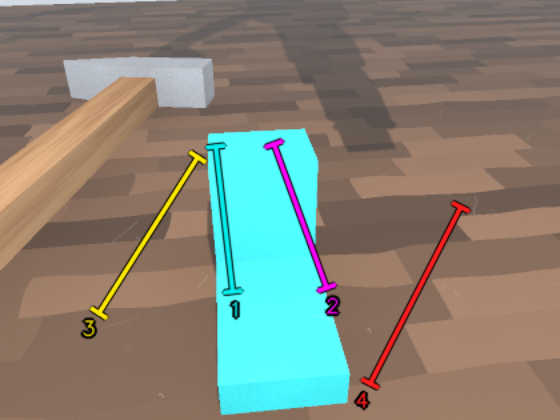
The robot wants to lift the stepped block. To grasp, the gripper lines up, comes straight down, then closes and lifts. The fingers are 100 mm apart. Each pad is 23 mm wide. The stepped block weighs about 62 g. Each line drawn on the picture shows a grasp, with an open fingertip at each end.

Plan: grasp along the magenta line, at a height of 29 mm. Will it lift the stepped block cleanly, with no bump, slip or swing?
Yes
